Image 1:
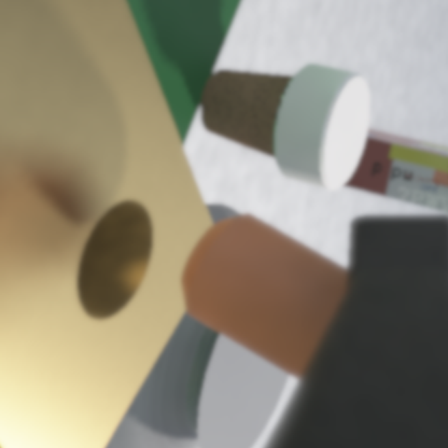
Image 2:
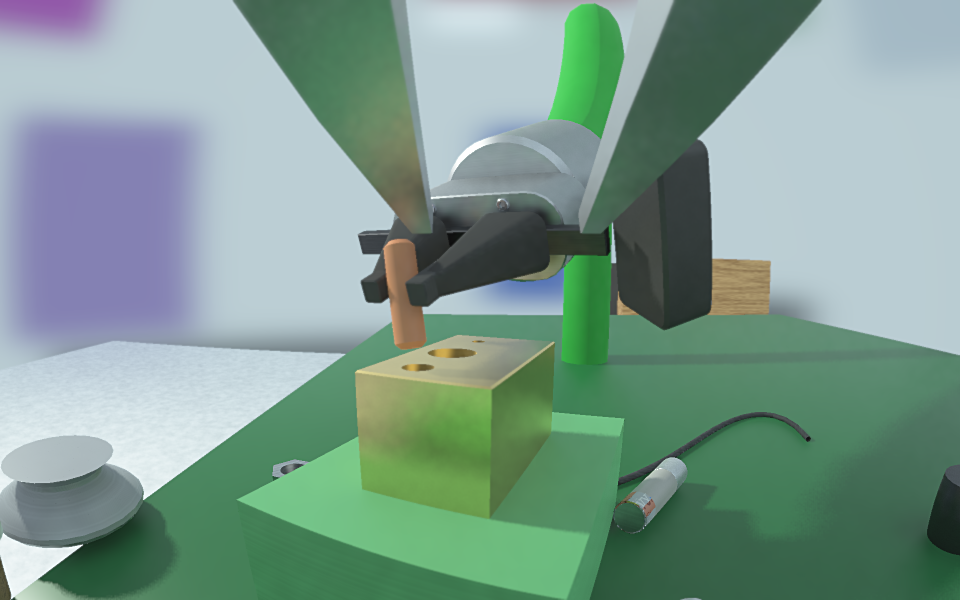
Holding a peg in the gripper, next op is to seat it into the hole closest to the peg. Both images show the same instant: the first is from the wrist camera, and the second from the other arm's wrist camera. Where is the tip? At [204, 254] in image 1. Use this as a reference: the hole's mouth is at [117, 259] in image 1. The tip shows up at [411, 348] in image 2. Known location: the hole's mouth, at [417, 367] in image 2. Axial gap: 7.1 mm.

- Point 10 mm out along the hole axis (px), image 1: [214, 289]
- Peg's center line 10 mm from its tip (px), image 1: [297, 308]
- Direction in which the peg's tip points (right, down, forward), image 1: [-0.87, -0.48, 0.15]
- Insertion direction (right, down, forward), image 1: [-0.94, -0.25, 0.25]
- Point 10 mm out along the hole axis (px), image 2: [417, 338]
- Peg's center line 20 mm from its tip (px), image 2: [404, 289]
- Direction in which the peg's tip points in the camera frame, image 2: [0.14, 0.98, -0.14]
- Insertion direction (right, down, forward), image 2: [-0.01, 1.00, 0.07]
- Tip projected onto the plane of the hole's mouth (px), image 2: [411, 369]
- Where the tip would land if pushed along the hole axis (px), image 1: [137, 235]
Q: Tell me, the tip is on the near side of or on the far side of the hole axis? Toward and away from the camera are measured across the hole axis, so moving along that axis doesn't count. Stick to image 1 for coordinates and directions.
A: Far side
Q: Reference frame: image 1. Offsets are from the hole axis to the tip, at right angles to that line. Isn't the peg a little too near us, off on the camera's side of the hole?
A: No
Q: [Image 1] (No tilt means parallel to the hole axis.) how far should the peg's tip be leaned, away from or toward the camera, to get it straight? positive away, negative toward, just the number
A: +7°
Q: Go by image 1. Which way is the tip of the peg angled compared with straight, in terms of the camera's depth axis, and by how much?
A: Toward the camera, 7°
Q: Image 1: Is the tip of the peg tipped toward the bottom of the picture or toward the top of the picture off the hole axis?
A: Up
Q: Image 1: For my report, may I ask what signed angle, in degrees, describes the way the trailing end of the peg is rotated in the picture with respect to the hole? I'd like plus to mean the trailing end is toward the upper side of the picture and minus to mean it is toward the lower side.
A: -13°
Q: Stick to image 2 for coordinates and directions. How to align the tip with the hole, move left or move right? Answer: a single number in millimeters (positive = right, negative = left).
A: +2.1
